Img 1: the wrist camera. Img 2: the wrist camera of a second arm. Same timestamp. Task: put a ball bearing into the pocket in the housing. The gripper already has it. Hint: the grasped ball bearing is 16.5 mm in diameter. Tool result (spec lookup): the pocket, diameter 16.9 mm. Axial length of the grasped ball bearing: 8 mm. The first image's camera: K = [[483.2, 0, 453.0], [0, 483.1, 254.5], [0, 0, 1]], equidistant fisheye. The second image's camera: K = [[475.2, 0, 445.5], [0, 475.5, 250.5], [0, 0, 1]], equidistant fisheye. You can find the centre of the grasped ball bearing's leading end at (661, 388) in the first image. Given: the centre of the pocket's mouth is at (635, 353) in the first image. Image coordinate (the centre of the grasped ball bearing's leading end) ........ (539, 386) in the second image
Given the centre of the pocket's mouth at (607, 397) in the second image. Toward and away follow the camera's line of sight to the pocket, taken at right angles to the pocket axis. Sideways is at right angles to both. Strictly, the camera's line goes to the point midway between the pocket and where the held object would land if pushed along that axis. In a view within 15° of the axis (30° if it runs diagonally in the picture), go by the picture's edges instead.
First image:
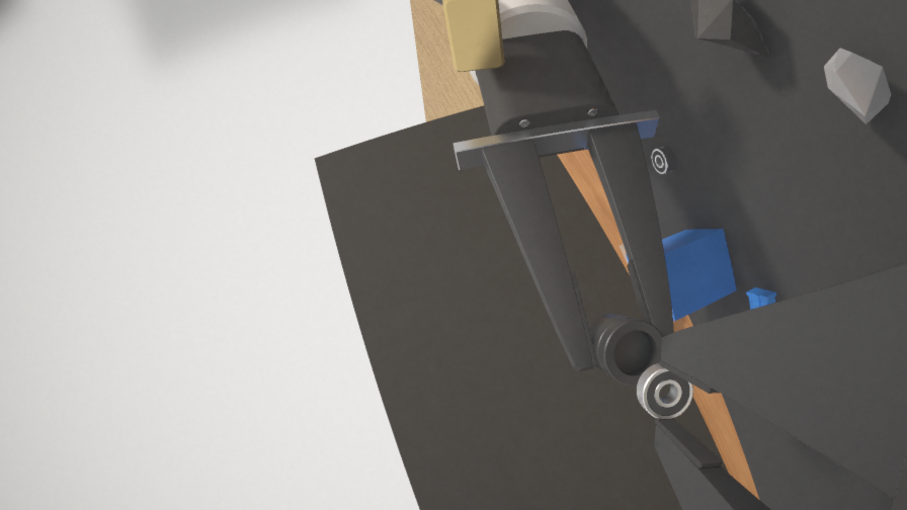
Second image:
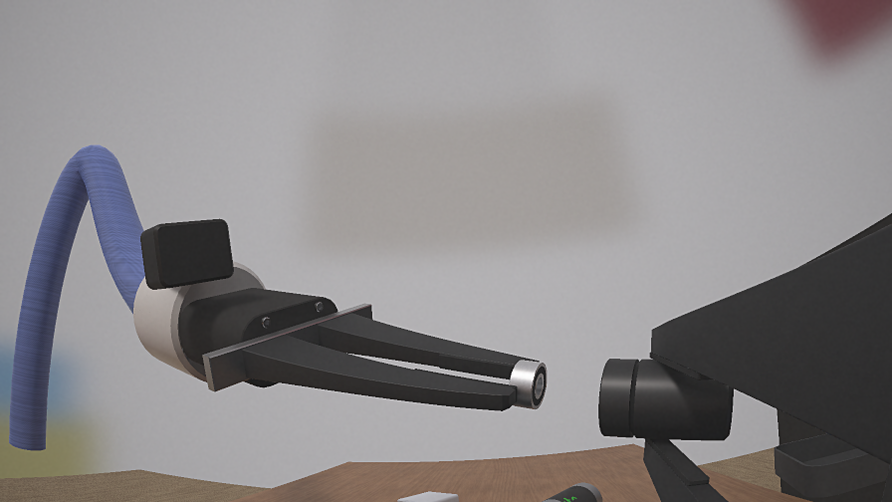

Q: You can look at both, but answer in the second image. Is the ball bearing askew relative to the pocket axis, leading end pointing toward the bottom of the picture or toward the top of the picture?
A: Down

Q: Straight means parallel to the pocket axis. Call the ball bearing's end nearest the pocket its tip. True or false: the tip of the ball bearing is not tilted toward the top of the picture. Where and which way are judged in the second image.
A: True

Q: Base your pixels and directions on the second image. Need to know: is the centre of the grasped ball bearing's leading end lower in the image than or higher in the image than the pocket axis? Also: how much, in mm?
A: 2.4 mm higher

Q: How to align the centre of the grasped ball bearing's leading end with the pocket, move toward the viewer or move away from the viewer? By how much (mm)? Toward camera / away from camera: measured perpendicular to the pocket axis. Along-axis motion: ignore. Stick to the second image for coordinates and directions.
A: 7.4 mm toward
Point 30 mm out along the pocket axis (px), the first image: (666, 366)
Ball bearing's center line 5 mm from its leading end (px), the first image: (665, 391)
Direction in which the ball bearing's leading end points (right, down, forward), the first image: [0.13, 0.06, 0.99]
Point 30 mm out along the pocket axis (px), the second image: (518, 391)
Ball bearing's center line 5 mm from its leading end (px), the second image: (525, 384)
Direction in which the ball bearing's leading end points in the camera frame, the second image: [0.86, 0.03, -0.51]
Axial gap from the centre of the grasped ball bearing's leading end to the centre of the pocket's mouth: 25.4 mm
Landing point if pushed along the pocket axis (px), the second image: (612, 389)
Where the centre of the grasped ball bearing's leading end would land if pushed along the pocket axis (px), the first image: (636, 374)

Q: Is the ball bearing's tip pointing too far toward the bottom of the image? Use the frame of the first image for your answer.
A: No

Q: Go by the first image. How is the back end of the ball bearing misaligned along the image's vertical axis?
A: Tilted down
